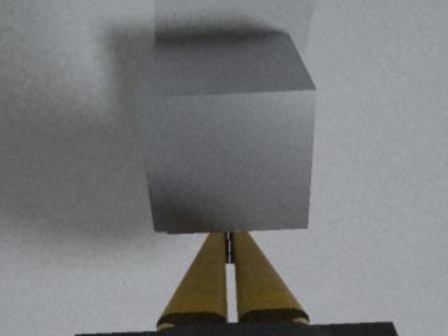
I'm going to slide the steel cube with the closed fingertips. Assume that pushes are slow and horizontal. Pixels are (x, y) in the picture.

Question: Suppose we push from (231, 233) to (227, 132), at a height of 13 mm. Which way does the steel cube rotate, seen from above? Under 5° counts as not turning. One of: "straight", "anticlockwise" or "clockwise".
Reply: straight
